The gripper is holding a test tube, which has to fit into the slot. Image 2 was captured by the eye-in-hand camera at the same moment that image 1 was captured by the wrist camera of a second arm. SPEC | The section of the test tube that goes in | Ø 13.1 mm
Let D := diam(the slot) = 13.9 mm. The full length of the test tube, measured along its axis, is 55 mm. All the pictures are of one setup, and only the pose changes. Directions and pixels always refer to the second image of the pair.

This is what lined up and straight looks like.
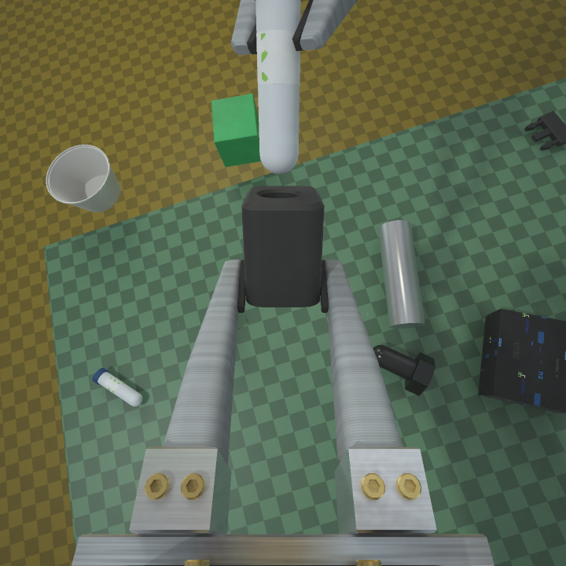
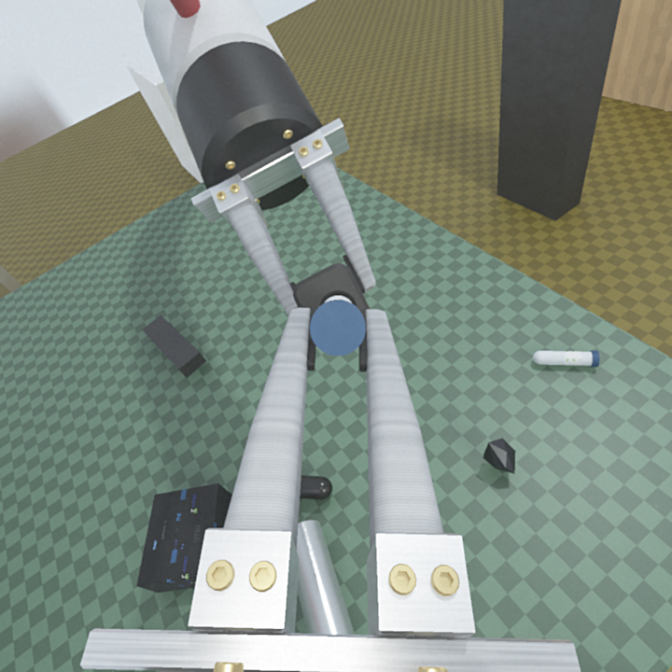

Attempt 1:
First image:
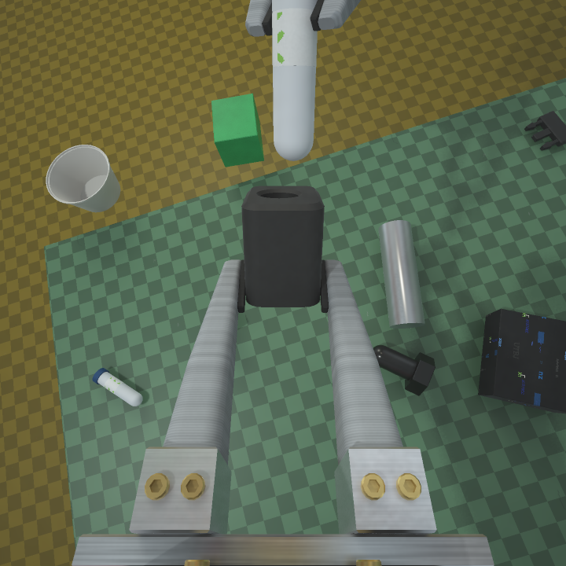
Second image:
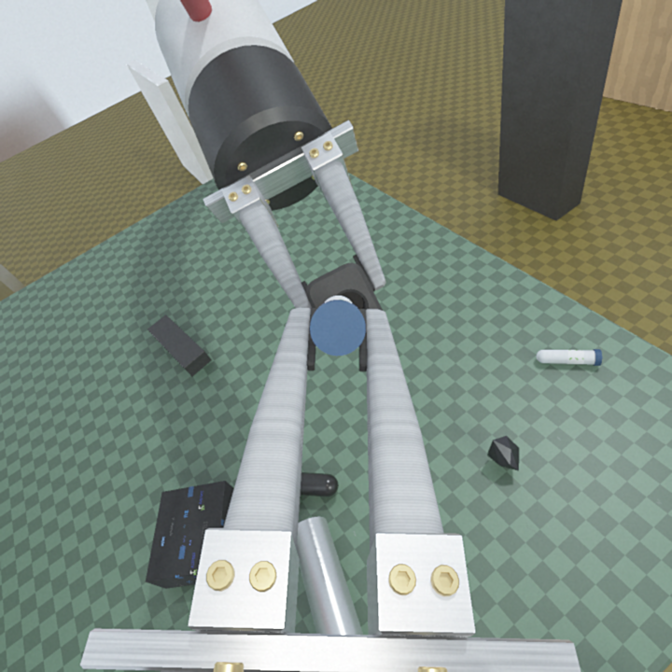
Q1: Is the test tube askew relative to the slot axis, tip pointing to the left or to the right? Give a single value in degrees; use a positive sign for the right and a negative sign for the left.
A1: 0.0

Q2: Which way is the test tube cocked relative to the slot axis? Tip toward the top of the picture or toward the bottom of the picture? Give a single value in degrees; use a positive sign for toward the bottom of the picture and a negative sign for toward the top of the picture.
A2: 0.0

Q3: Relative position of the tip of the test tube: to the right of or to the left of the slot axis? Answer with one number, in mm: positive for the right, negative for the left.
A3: -5

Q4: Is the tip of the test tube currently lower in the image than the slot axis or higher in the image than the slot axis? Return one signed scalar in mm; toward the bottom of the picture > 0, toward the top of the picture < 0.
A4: 0
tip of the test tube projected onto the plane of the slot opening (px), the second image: (338, 308)

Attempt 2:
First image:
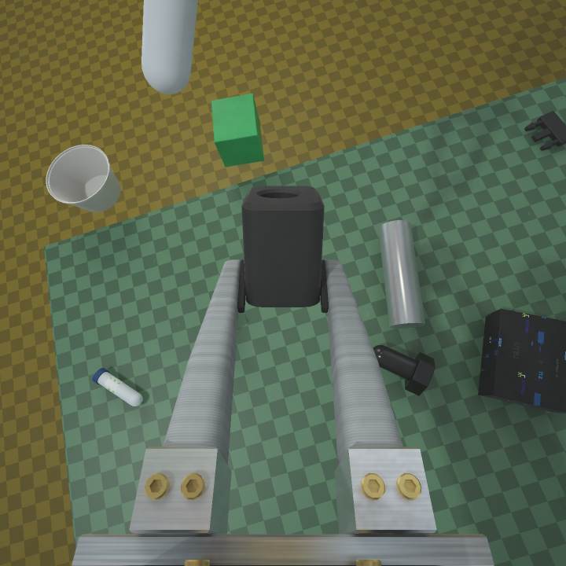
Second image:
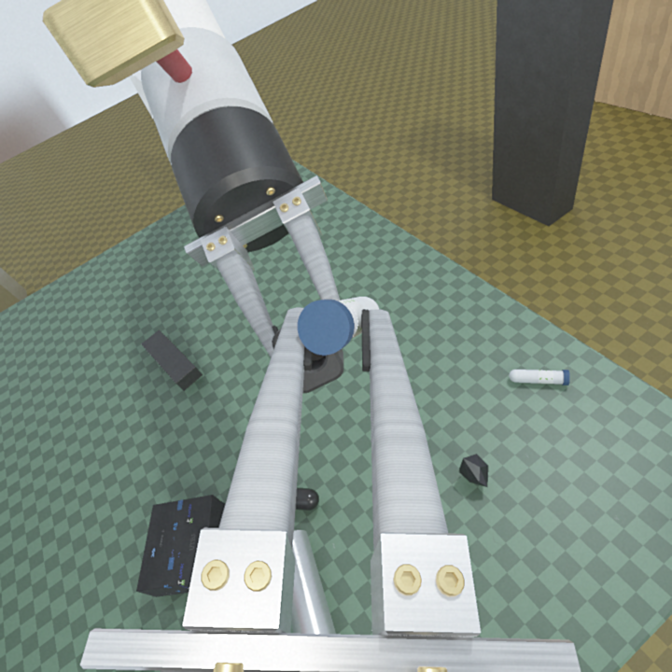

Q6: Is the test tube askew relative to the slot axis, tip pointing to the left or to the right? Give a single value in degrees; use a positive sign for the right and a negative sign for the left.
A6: +16.6

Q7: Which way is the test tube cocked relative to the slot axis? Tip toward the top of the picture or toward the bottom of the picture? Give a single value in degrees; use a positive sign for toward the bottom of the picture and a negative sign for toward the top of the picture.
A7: +0.7

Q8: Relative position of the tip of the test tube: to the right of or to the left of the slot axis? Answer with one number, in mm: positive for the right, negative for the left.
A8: +24

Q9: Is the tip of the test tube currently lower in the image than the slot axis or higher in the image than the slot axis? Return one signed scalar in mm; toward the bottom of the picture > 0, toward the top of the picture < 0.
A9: -25
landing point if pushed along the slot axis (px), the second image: (362, 305)

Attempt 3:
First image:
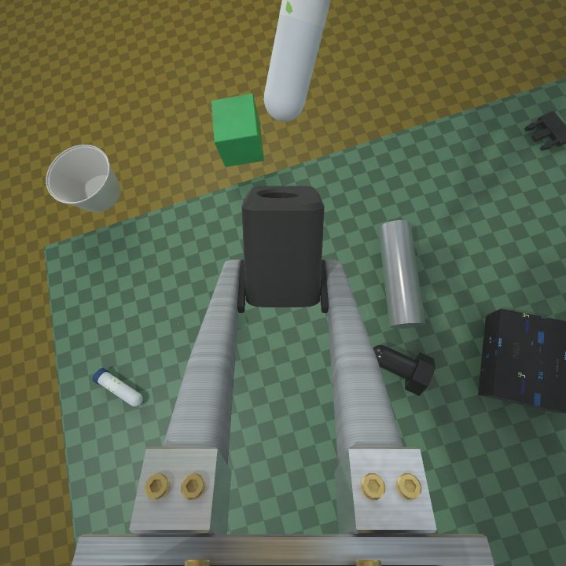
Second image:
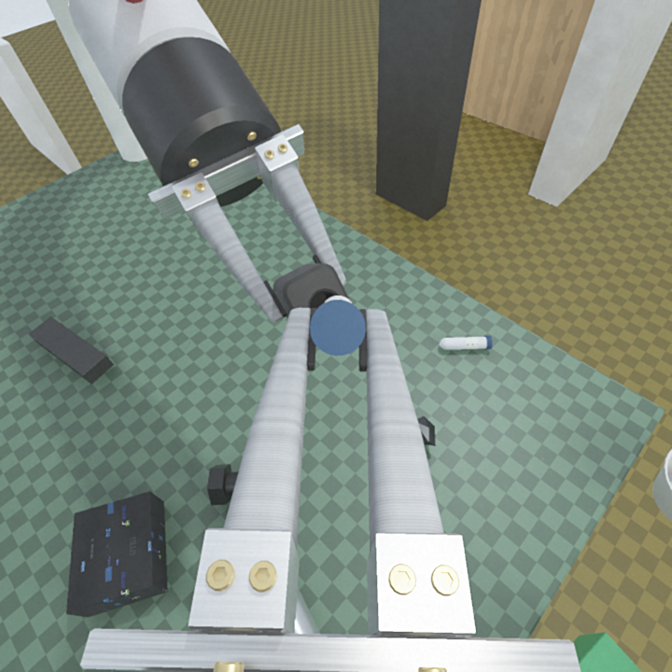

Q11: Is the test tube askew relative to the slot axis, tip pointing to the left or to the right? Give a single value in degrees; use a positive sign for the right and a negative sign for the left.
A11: +15.8

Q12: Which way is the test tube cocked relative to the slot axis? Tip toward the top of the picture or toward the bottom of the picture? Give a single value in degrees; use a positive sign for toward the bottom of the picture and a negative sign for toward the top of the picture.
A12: +0.7

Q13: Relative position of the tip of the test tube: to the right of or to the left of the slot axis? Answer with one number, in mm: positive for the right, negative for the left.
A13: 0

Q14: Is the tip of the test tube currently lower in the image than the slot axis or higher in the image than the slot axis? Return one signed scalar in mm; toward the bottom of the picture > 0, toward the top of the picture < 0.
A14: 0
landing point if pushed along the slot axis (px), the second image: (324, 305)
